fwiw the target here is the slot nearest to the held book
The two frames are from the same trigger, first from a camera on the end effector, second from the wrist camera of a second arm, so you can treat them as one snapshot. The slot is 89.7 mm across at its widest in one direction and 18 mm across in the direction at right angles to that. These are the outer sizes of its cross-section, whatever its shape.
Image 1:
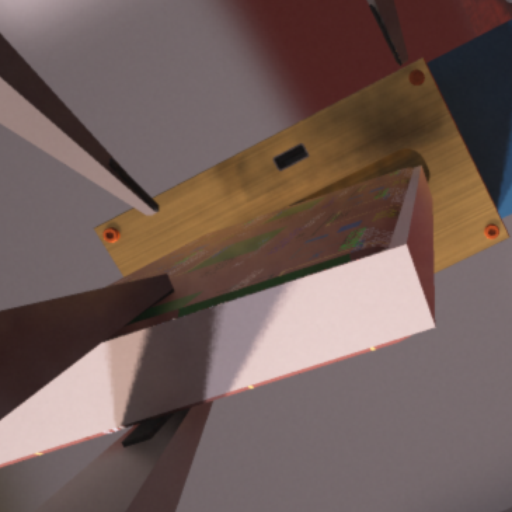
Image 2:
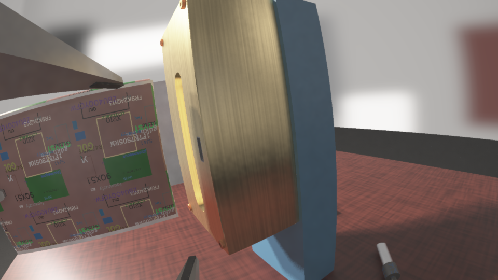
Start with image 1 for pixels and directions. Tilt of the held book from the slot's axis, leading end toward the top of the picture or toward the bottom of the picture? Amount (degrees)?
0.6° up

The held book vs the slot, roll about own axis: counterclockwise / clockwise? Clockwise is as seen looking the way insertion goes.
Clockwise

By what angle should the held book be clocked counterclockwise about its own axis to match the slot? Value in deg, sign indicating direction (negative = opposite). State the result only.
8.2

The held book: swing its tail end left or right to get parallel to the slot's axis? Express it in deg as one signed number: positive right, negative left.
-0.7

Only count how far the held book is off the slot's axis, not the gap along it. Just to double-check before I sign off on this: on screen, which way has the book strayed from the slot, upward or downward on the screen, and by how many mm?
Upward, 1.0 mm

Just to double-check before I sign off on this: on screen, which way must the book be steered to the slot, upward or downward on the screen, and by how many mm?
Downward, 1.0 mm
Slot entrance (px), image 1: (322, 215)
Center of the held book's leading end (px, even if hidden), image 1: (312, 220)
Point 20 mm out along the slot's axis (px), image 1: (310, 224)
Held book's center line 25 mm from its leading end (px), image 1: (295, 234)
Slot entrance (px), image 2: (187, 144)
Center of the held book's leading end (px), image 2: (162, 151)
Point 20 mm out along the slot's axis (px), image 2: (156, 151)
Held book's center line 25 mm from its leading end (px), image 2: (122, 160)
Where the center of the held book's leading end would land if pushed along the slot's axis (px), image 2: (188, 145)
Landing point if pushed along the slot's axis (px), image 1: (321, 212)

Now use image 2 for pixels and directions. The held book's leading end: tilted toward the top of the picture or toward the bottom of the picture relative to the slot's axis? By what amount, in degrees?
0.2° up
